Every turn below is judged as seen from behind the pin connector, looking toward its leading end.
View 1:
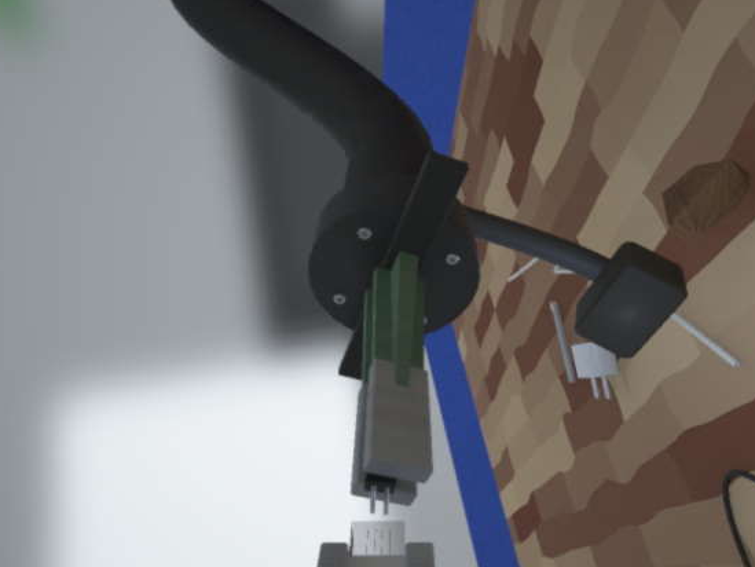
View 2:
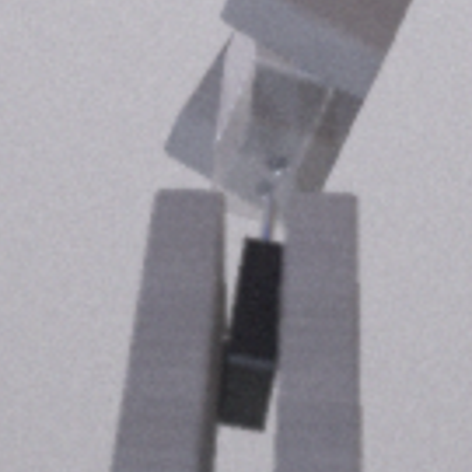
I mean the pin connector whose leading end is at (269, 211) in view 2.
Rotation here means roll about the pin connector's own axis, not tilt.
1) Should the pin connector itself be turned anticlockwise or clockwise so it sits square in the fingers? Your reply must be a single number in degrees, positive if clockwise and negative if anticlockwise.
-8
